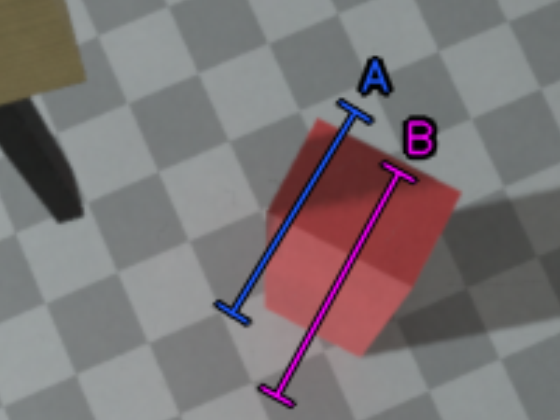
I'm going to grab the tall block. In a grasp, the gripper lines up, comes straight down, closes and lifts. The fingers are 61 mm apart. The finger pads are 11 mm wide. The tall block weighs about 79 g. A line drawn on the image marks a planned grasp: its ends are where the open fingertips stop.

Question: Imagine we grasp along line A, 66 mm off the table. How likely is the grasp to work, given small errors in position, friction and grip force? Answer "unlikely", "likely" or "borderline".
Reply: likely
